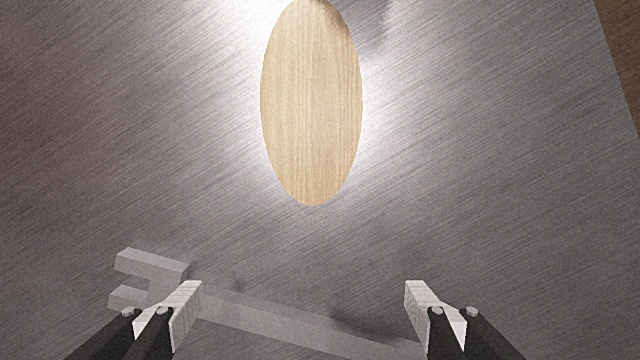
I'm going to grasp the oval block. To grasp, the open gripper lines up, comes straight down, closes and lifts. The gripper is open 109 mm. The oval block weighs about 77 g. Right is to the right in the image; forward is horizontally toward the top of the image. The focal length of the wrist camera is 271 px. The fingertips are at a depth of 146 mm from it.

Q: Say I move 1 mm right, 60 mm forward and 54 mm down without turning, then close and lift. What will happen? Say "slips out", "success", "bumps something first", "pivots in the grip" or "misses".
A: success
